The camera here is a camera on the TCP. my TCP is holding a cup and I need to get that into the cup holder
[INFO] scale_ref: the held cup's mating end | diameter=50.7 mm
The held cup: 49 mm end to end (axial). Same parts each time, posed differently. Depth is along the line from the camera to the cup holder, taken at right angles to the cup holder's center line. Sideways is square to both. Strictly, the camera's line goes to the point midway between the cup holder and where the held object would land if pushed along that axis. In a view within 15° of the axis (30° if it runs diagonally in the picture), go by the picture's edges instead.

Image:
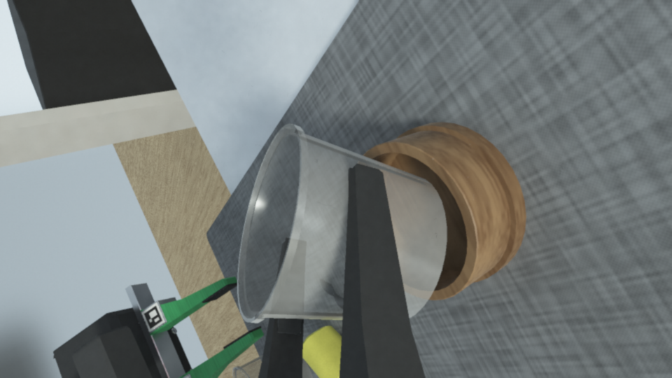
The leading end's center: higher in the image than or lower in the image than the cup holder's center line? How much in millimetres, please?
lower, 7 mm

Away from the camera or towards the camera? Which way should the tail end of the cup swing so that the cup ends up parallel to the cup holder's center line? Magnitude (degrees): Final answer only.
towards, 1 deg

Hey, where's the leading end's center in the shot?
[399, 246]

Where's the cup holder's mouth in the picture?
[403, 223]

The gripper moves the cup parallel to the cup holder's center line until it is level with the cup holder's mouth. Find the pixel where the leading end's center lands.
[424, 232]

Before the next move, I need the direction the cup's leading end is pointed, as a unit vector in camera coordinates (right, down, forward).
[0.90, 0.22, 0.38]

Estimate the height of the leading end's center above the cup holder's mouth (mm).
14 mm

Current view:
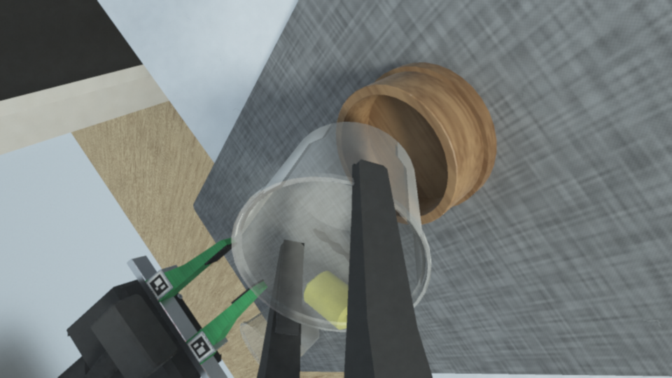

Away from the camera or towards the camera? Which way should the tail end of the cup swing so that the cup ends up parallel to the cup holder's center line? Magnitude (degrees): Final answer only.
away, 28 deg

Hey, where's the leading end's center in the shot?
[351, 181]

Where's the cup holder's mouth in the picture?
[389, 159]

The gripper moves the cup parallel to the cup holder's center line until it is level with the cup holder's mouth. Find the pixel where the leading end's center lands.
[385, 159]

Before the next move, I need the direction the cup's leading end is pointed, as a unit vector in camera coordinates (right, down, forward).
[0.17, -0.52, 0.83]

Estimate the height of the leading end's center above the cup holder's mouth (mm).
22 mm

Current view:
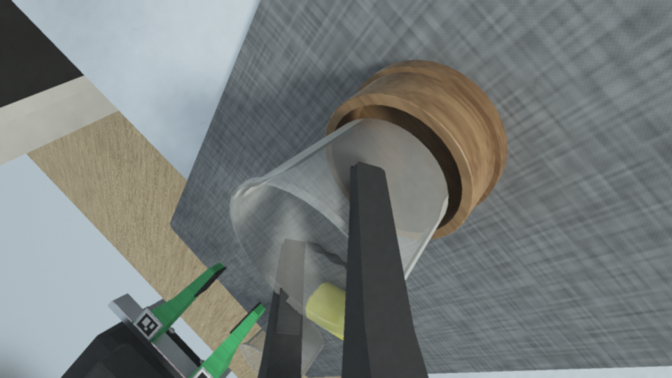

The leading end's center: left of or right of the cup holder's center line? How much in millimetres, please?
0 mm

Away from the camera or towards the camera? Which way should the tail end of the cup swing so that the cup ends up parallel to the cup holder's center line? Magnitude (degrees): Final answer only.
0 deg

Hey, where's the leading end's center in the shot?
[384, 180]

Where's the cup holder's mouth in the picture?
[390, 173]

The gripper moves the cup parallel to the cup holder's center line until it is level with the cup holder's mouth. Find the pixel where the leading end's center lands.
[390, 173]

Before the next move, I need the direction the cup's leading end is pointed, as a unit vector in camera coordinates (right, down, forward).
[0.59, -0.54, 0.60]

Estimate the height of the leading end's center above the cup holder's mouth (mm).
5 mm
